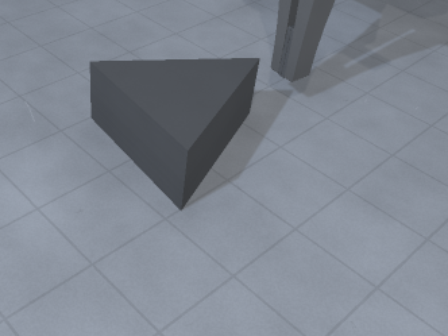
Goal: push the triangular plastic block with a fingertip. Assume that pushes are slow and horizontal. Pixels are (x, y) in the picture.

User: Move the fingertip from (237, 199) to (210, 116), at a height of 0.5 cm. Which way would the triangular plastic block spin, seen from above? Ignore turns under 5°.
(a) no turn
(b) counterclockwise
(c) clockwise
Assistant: b
